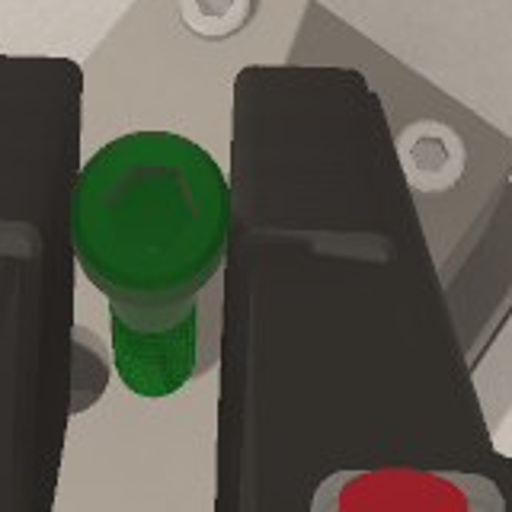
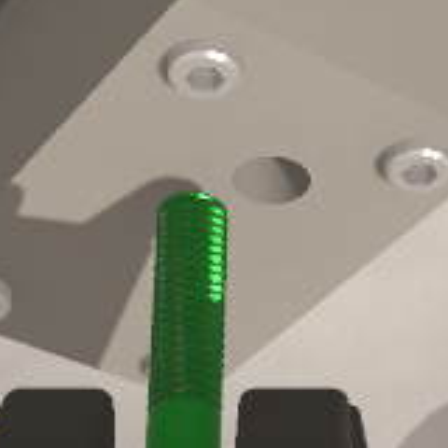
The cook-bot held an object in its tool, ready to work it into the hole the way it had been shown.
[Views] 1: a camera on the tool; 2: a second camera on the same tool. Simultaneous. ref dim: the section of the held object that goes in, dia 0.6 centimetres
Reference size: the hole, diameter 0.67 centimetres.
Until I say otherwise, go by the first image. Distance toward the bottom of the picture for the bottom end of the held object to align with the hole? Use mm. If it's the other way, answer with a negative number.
0.3
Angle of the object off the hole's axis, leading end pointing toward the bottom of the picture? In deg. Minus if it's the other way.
0.0
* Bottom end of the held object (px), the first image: (154, 357)
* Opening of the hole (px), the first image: (65, 368)
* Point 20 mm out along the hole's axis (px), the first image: (52, 302)
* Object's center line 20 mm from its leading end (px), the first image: (152, 288)
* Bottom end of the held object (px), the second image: (192, 211)
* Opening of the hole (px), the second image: (271, 180)
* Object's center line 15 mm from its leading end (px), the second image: (186, 362)
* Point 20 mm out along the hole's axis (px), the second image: (269, 382)
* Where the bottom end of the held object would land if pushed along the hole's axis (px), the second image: (194, 183)
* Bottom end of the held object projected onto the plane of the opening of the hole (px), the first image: (155, 366)
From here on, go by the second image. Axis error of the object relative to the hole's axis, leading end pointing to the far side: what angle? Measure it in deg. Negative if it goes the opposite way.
0.0
